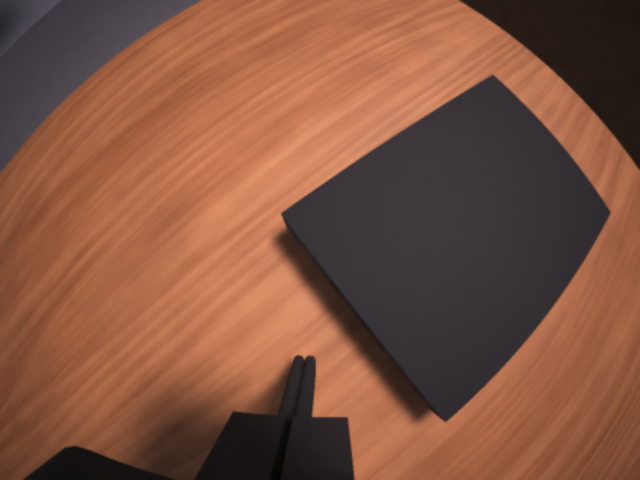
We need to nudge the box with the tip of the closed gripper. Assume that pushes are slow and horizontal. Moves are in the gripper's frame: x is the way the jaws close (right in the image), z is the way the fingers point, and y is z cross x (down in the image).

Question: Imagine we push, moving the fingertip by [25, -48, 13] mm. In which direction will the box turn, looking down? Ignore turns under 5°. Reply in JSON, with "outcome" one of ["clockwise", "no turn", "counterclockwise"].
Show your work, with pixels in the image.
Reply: The push goes from [304, 368] to [358, 265].
In the image, it goes mostly up.
The center of mass is at [482, 216]. Projected to the push's height, it's at [478, 219].
The push's line passes left of the center of mass.
Pushing up, left of the center of mass, turns it clockwise.
Answer: {"outcome": "clockwise"}

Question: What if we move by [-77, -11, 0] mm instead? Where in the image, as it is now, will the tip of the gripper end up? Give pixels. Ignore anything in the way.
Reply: [156, 334]
